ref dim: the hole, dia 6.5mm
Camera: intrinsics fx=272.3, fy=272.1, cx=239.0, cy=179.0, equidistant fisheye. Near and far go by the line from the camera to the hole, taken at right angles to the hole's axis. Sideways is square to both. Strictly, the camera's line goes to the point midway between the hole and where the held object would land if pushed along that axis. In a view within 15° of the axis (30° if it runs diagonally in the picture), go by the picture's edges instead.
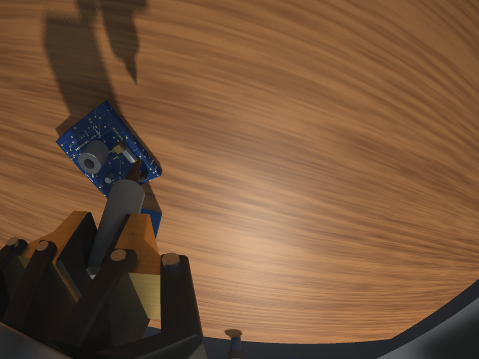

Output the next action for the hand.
Tilt the held tool's tail end 7° left and 7° to the near side, pivoting on its leading end. Shift the held tool 20.4 mm left and 26.1 mm to the far side. Then slide it straight in.

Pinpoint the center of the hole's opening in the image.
(89, 163)

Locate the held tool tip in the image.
(138, 159)

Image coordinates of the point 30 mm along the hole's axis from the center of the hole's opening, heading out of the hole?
(63, 203)

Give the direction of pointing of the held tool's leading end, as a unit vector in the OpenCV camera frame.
[0.00, -0.76, 0.66]

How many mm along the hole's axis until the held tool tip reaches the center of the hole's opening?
5.3 mm

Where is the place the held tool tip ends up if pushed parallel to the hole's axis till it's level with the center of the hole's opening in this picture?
(142, 152)
